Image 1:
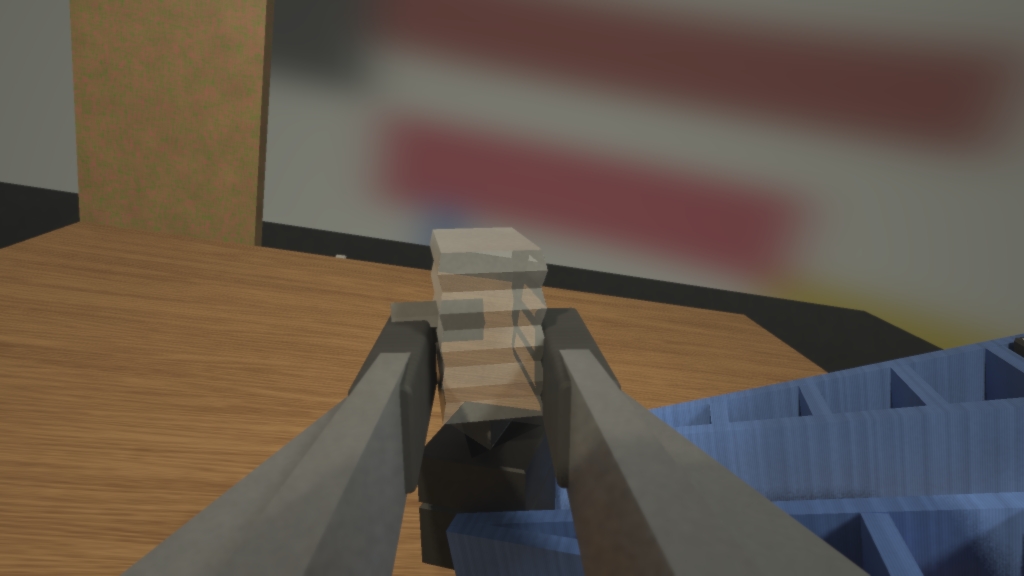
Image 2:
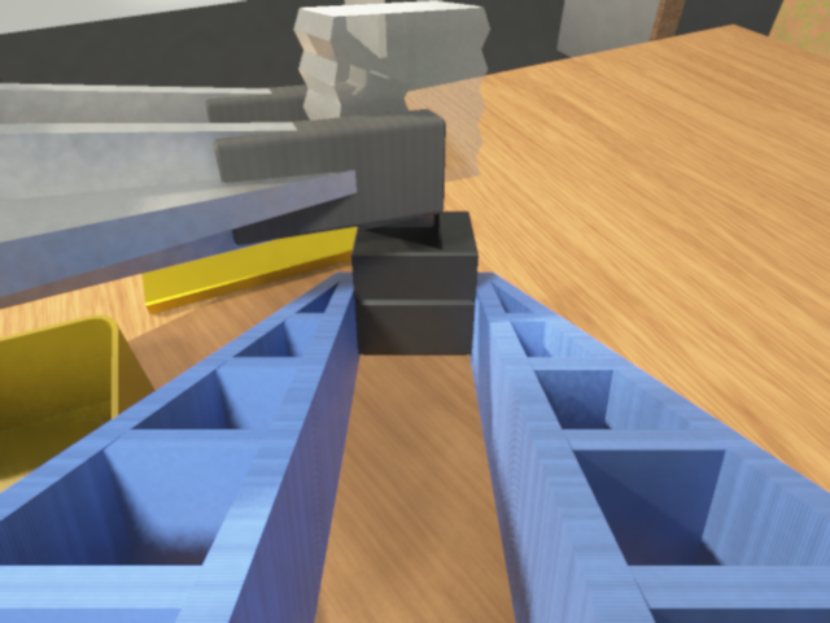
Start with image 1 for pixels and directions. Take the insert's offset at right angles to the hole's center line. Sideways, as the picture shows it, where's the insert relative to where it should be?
Too far left
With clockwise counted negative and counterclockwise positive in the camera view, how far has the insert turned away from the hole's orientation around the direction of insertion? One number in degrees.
+28°
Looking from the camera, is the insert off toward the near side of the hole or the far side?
Near side
